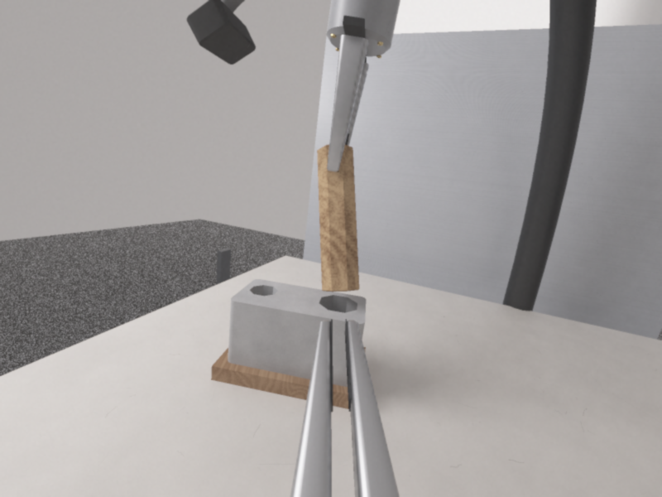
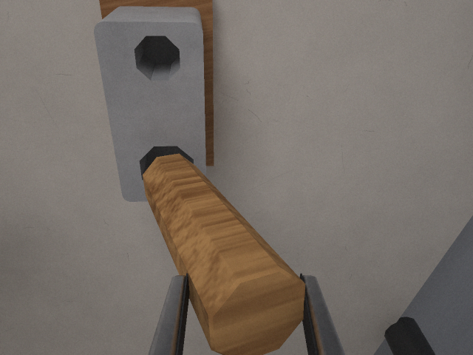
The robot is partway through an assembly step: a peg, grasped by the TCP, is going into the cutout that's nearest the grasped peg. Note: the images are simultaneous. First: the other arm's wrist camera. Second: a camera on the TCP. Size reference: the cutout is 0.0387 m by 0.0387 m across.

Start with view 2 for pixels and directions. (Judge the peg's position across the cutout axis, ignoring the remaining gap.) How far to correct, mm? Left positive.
2.9 mm

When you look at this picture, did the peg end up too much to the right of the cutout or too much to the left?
right

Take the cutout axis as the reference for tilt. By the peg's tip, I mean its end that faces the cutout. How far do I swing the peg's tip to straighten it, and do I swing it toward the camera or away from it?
14.0°, toward the camera

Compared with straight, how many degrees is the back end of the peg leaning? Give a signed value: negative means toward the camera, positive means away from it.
-14.0°

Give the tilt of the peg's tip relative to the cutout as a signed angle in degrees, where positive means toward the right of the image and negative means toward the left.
-13.9°
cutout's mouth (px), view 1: (338, 303)
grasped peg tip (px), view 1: (341, 290)
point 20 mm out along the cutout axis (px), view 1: (341, 285)
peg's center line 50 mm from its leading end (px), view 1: (339, 241)
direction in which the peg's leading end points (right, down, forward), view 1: [0.04, 1.00, -0.08]
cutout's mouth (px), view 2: (167, 169)
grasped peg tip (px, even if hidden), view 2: (170, 180)
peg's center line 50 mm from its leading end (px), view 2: (189, 208)
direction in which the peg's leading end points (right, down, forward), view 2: [-0.38, -0.33, 0.87]
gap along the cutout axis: 13.6 mm
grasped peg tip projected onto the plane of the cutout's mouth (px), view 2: (171, 170)
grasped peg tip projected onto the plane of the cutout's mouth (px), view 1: (339, 302)
